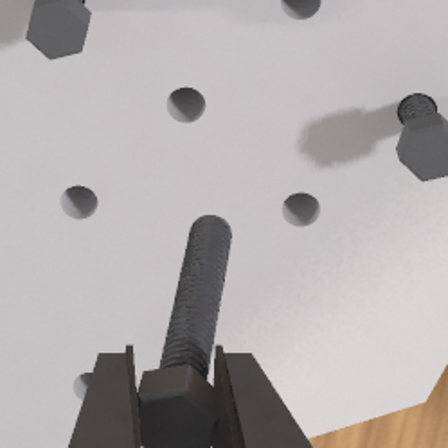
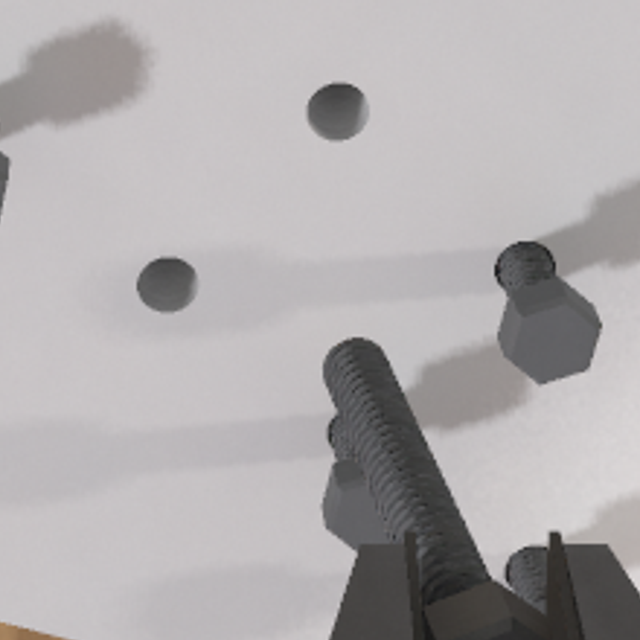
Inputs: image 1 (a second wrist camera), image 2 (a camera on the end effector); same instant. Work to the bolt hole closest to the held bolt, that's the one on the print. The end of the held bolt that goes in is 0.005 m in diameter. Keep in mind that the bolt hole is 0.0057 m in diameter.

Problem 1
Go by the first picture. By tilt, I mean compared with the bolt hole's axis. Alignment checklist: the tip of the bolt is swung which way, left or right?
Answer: right
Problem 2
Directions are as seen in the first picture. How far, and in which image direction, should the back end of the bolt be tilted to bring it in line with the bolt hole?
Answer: 6° to the right
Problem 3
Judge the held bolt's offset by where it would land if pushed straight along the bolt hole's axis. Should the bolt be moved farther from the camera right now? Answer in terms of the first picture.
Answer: Yes
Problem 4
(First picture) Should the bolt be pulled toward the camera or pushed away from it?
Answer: pushed
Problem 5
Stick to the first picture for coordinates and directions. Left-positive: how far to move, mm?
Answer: 3.1 mm
